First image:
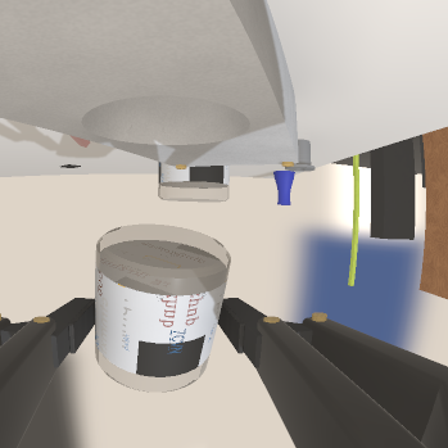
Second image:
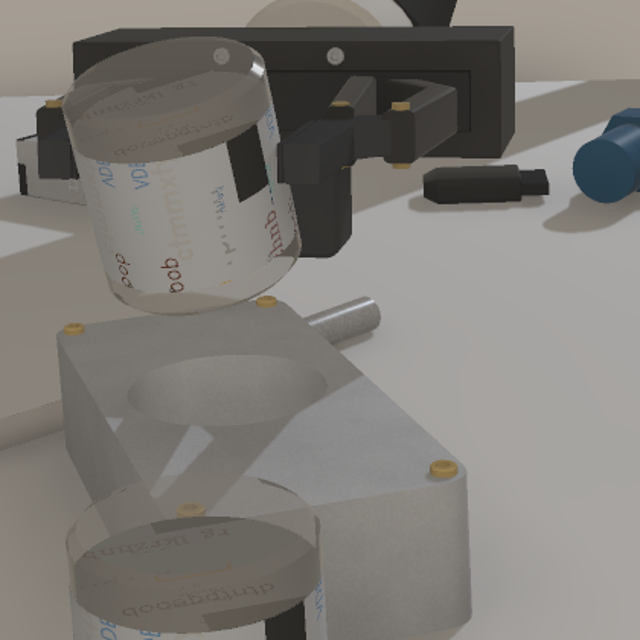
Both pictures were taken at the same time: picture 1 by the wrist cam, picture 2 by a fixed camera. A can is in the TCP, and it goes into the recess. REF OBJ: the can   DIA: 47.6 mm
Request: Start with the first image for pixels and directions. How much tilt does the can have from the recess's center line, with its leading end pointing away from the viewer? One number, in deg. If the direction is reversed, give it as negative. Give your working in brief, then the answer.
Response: If it were straight, the can would be seen about 95° from end-on
It's seen about 109° from end-on
Its rear end leans 109 - 95 = 14° away from the viewer, so its leading end points toward the viewer
So: -14
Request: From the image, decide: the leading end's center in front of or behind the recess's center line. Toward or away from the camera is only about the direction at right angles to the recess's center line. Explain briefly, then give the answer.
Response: The first image: leading end at [164, 242], recess at [165, 126]
The second image: leading end at [205, 266], recess at [226, 388]
Let g be the gap along the axis, d the offset away from the first image's camera, and s the offset to the right in the first image
s ≈ 0.5 mm
In the first image it looks 39.5 mm out along the axis: 0.96 g + 0.28 d = 39.5
In the second image it looks 29.1 mm out along the axis: 0.94 g - 0.34 d - 0.08 s = 29.1
Solving: g = 36.6 mm, d = 15.5 mm
So: Behind
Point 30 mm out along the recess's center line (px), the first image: [163, 225]
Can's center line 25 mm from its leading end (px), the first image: [157, 303]
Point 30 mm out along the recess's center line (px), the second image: [219, 274]
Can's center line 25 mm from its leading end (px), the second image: [184, 175]
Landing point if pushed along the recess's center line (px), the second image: [215, 411]
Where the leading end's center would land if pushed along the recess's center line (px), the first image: [167, 138]
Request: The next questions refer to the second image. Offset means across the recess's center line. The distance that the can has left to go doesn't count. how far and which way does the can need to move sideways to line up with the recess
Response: 3.3 mm right
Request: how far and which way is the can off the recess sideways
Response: 3.3 mm left
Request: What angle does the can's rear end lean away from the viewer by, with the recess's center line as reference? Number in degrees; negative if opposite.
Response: -13
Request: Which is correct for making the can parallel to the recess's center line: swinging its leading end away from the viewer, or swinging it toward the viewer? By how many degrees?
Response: Toward, 13 degrees
